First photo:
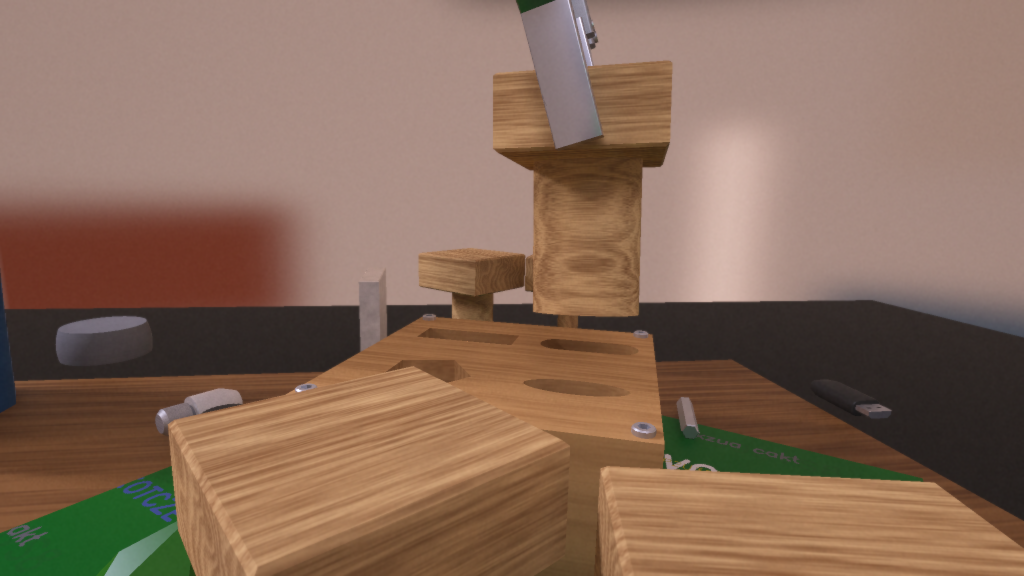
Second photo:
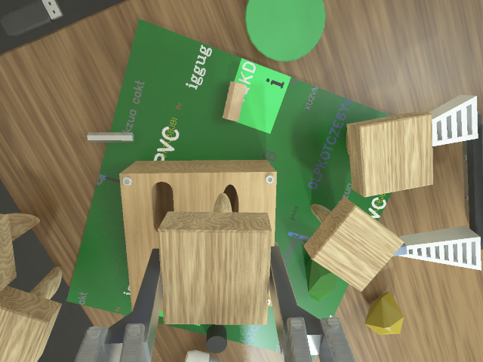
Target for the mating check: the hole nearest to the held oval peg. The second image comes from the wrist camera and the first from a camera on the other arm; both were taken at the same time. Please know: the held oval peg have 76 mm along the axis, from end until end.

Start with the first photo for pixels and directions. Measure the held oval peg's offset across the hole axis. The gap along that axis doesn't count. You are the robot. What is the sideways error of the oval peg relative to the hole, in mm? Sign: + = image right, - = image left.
+1.8 mm
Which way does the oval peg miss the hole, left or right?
right
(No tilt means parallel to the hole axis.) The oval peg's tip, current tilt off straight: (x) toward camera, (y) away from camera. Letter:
x
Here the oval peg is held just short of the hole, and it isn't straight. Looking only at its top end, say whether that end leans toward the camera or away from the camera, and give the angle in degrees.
Away from the camera, 4.1°
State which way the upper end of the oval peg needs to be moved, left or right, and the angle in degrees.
Right, 2.0 degrees
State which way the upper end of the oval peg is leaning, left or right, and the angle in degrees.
Left, 2.0 degrees
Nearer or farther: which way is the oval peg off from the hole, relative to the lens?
Farther
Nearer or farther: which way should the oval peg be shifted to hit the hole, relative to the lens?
Nearer
